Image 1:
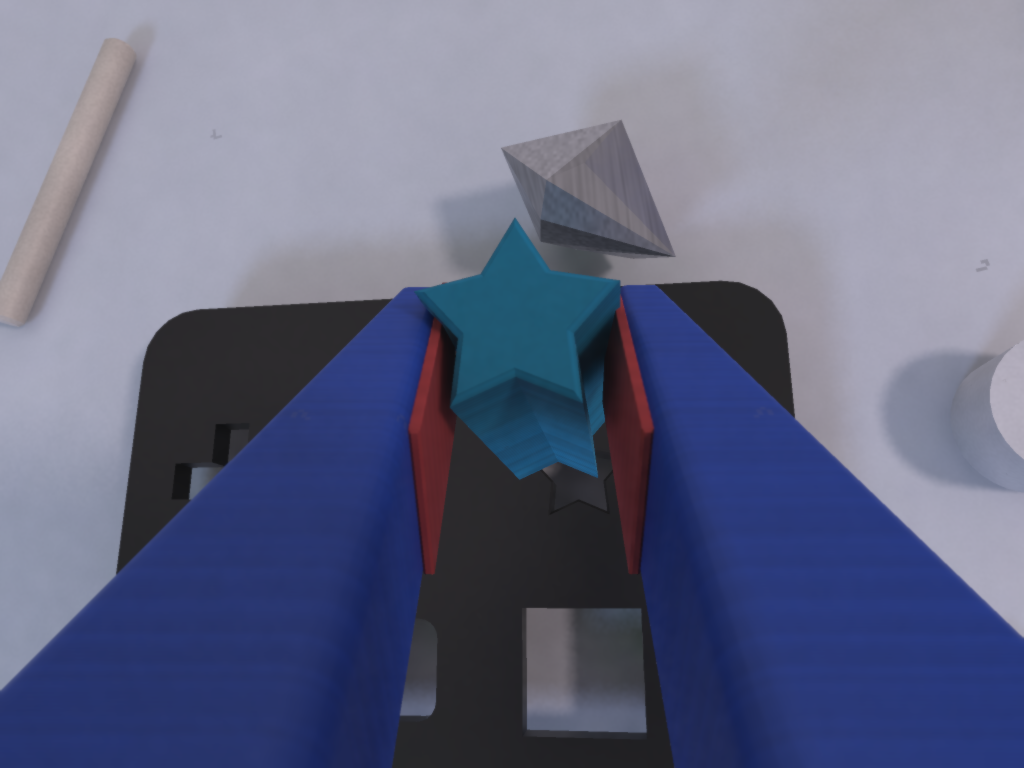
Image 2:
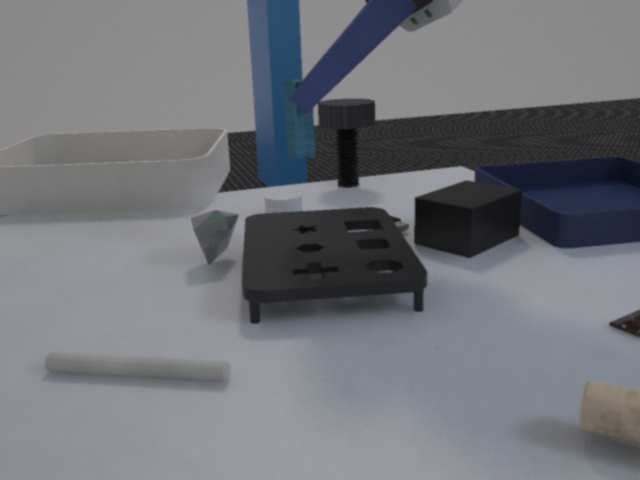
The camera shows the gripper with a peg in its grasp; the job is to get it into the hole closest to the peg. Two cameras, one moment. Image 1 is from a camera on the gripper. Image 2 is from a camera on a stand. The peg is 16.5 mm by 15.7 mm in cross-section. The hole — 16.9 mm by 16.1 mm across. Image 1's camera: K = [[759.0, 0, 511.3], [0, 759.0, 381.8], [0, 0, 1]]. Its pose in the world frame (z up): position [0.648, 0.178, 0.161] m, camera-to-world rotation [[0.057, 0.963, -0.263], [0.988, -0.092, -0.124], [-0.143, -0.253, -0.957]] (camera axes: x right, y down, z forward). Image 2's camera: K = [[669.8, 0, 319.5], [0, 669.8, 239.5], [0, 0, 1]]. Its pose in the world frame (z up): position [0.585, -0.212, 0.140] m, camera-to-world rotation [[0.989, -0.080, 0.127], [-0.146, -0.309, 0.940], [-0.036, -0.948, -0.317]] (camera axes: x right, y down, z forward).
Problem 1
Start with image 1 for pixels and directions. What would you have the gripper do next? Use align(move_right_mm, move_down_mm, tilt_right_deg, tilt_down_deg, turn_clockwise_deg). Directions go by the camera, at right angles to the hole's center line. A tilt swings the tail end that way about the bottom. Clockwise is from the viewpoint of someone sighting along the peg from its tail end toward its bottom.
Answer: align(0.0, 0.0, 0, 0, 0)
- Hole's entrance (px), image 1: (578, 472)
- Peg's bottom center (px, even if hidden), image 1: (558, 426)
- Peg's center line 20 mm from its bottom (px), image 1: (543, 389)
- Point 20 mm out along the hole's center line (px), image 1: (570, 455)
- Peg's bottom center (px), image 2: (302, 156)
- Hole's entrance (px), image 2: (305, 229)
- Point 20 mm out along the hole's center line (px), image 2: (304, 197)
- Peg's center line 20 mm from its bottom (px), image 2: (300, 122)
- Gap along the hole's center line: 44.3 mm
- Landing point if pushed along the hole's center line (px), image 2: (305, 229)
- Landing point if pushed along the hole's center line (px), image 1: (578, 472)
